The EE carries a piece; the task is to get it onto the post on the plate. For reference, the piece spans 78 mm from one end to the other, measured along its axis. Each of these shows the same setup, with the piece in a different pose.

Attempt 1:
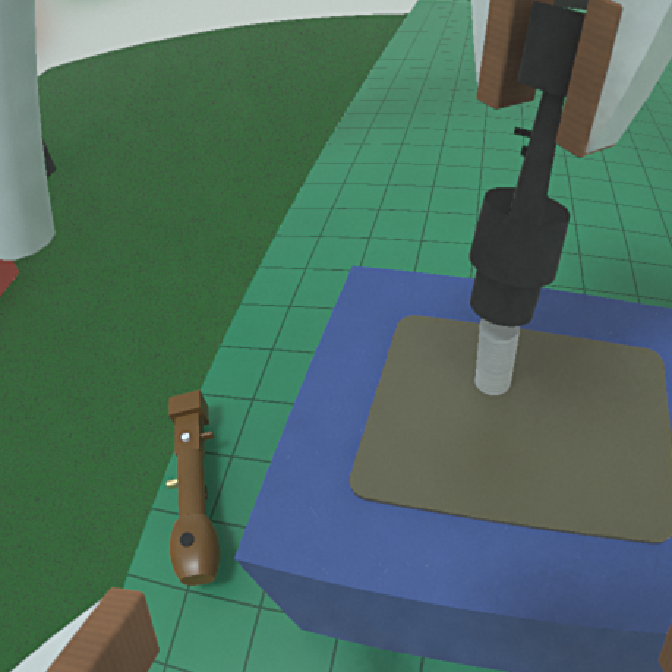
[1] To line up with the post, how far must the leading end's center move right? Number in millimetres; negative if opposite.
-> 0
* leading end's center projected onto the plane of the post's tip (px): [499, 326]
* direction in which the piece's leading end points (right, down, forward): [-0.11, 0.72, 0.69]

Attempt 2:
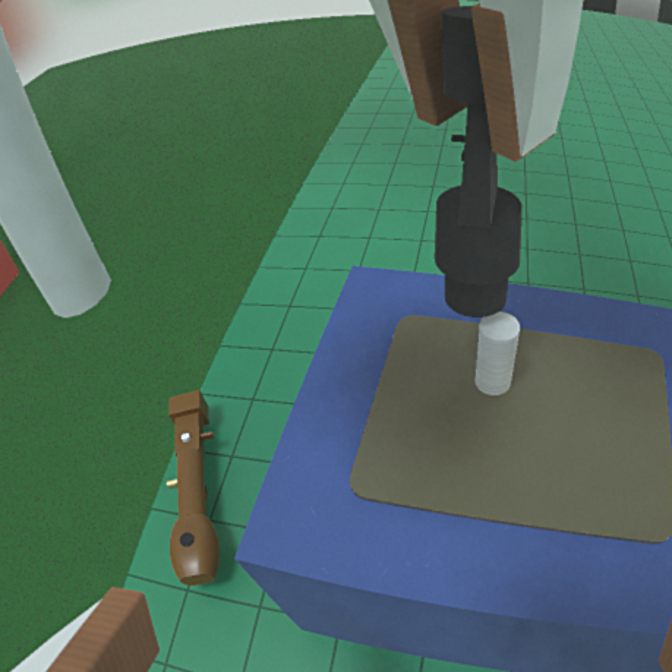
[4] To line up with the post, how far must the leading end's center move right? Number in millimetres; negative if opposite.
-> 7
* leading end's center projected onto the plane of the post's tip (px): [475, 307]
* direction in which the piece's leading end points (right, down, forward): [0.06, 0.63, 0.77]
